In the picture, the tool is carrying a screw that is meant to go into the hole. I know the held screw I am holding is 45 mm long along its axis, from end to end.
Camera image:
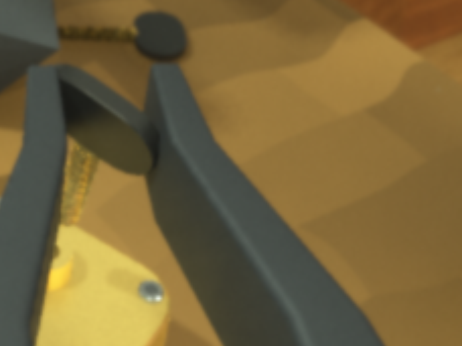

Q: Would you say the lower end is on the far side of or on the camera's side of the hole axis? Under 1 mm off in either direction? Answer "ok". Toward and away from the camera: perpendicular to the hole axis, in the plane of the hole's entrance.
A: camera's side
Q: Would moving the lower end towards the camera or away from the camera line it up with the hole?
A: away
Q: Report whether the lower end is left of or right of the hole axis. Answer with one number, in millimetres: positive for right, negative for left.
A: 3.2
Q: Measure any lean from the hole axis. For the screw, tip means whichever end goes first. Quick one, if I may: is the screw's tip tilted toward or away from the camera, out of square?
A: Away
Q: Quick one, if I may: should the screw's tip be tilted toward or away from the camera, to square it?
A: Toward
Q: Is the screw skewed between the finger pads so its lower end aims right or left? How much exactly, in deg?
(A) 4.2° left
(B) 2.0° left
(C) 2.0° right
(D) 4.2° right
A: B
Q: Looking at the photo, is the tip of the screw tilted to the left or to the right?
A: To the left.
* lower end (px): [66, 214]
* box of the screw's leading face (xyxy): [53, 202, 79, 227]
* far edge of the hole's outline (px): [47, 238]
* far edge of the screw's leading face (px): [67, 202]
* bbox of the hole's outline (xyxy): [33, 238, 59, 259]
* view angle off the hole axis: 40.4°
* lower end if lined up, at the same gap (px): [49, 201]
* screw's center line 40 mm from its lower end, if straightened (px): [80, 44]
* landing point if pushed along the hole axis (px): [61, 261]
